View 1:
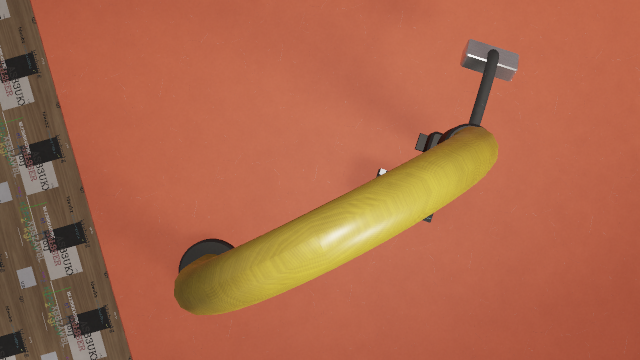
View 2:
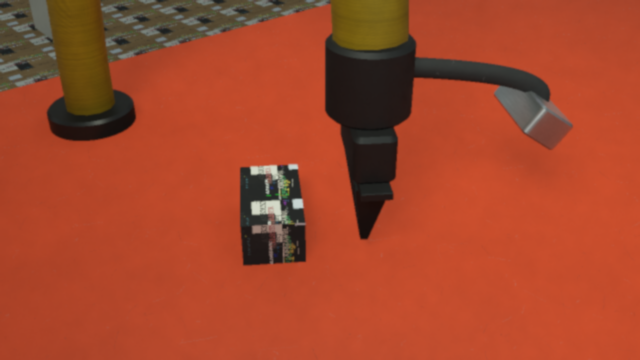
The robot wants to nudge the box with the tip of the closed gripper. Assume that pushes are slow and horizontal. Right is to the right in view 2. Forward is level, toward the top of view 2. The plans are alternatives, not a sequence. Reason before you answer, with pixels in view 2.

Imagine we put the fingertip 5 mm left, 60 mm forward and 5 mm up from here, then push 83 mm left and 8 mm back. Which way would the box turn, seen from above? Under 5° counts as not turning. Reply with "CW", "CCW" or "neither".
Center of mass: [271, 212]
Path: [353, 189] to [255, 195]
Looking along the push, its line passes 25 mm right of the center of mass.
Pushing on the right turns it counterclockwise.
Answer: CCW

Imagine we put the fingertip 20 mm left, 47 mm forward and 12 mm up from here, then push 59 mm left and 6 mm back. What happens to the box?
Center of mass: [271, 212]
Path: [336, 191] to [265, 195]
Looking along the push, its line passes 13 mm right of the center of mass.
Pushing on the right turns it counterclockwise.
Answer: It slides, and turns counterclockwise by about 20° (seen from above).

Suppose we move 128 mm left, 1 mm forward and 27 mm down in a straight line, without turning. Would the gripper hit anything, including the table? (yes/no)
Path of the gripper's tip: [363, 236] to [205, 262]
Height above the table: 15 mm to -11 mm
After 40 mm, a finger hits the box at [302, 201].
Answer: yes
